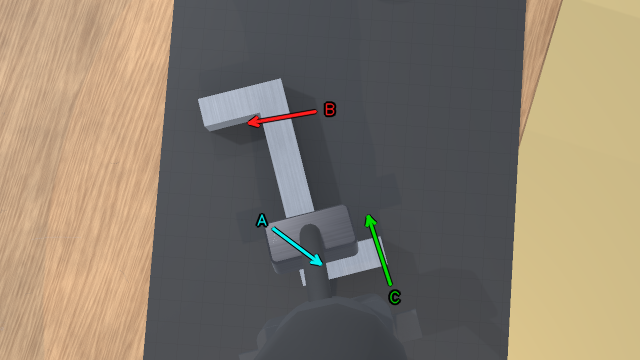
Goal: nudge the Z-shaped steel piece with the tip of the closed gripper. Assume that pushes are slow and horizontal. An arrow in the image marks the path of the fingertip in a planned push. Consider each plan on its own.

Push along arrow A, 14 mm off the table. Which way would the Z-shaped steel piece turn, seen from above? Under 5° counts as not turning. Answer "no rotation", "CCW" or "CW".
CCW

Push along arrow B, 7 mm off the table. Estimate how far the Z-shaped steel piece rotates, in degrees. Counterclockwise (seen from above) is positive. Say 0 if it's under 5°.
21
